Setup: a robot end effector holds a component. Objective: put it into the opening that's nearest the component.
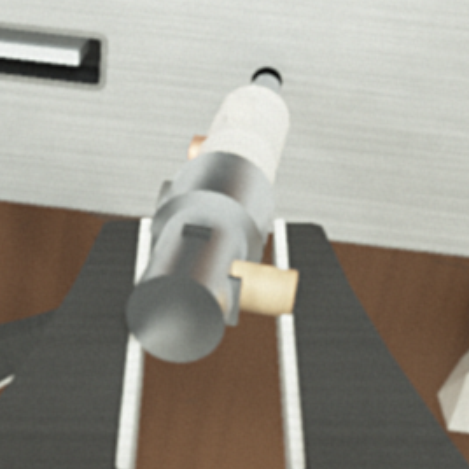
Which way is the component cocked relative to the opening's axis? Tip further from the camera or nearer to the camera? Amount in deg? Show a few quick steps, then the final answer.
Tip at [266, 88]
50 mm back along its center line: [210, 229]
If it were straight, that would be at [257, 240]
The difference has a component of 7.3 px nearer to the camera
At about 9.01 px/mm, that's 7.3 / 9.01 = 0.8 mm
Its rear end leans asin(0.8 / 50) = 1° that way, so its tip points further from the camera
Answer: further, 1°
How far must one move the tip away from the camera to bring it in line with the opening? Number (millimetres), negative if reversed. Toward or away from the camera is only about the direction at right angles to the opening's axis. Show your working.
Tip at [266, 88], opening at [266, 81]
Gap along the axis ≈ 3.3 mm
Pushed straight in, it lands at [266, 82]
Its miss has a component of 0.5 px further from the camera
Scale that way ≈ 6.3 px/mm
Offset = 0.5 / 6.3 = 0.1 mm
Answer: -0.1
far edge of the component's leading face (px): [265, 102]
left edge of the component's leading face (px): [251, 87]
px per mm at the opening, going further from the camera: 6.3
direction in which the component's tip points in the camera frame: [0.17, -0.36, 0.92]
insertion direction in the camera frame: [0.08, -0.39, 0.92]
